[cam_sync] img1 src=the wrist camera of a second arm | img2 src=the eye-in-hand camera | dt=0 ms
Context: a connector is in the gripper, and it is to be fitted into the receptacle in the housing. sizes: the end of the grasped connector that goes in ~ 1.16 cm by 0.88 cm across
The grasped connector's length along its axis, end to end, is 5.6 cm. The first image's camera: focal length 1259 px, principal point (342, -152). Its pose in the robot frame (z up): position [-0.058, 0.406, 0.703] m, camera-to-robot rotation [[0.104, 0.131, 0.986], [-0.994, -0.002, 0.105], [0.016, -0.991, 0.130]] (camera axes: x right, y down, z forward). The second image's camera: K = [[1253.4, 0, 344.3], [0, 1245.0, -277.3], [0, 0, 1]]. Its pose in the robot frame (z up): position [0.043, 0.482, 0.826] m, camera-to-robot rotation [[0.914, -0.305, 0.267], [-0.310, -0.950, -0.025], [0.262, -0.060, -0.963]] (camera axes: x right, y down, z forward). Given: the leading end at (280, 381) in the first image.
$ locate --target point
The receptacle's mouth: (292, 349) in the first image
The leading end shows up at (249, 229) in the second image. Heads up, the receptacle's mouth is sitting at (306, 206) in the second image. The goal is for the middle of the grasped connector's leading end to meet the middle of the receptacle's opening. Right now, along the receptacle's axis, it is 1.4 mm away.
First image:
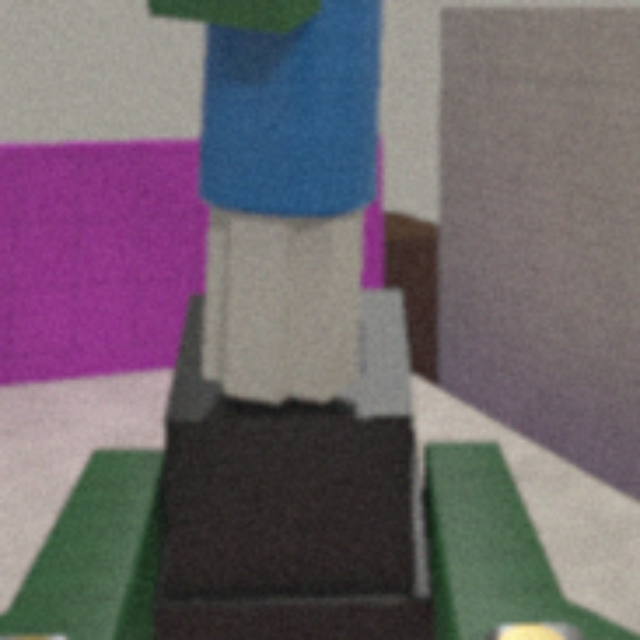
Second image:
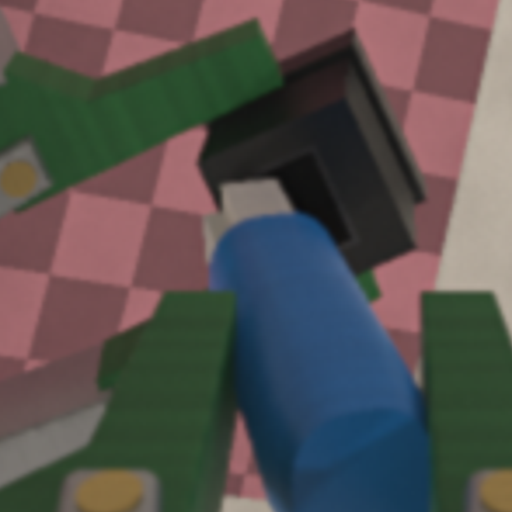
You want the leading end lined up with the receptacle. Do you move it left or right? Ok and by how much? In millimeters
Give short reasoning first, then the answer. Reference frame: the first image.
Leading end at (280, 381), receptacle at (292, 349)
Gap along the axis ≈ 1.4 mm
Pushed straight in, it lands at (280, 396)
Its miss has a component of 13.1 px left
Scale that way ≈ 11.27 px/mm
Offset = 13.1 / 11.27 = 1.2 mm
Final answer: Right, 1.2 mm

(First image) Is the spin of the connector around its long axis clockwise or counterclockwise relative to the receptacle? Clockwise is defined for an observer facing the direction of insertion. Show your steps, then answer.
Across its leading end, its midline runs from (220, 370) to (342, 392)
Matched to the receptacle, that would run from (212, 378) to (347, 383)
So it's rolled about 24° clockwise
Final answer: Clockwise

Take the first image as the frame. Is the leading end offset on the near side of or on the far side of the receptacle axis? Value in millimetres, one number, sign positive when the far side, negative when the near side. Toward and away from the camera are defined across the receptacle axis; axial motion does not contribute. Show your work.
The first image: leading end at (280, 381), receptacle at (292, 349)
The second image: leading end at (249, 229), receptacle at (306, 206)
Let g be the gap along the axis, d the offset away from the first image's camera, and s the offset to the right in the first image
s ≈ -1.2 mm
In the first image it looks -2.5 mm out along the axis: 0.86 g + 0.52 d = -2.5
In the second image it looks -6.6 mm across the axis (right is positive): 0.83 d + 0.57 s = -6.6
Solving: g = 1.4 mm, d = -7.1 mm
Final answer: -7.1

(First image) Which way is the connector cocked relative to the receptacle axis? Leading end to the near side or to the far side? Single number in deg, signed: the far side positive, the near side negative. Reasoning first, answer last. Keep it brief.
If it were straight, the connector would be seen about 58° from end-on
It's seen about 72° from end-on
Its back end leans 72 - 58 = 14° to the far side, so its leading end points to the near side
Final answer: -14

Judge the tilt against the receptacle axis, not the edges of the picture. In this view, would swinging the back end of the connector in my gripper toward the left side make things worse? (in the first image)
No
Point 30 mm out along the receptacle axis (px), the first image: (284, 32)
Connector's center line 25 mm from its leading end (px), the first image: (292, 84)
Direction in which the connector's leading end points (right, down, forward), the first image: [-0.04, 1.00, -0.09]
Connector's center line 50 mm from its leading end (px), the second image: (347, 449)
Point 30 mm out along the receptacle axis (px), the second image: (290, 333)
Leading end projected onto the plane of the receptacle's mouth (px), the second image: (250, 224)

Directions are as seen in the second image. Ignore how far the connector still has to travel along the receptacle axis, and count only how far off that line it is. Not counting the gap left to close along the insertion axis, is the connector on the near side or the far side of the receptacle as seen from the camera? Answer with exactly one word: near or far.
far

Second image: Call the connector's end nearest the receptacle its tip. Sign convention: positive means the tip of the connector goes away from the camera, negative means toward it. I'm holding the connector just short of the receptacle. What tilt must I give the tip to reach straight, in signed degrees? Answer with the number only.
-6

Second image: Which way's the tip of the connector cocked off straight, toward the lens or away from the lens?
Away
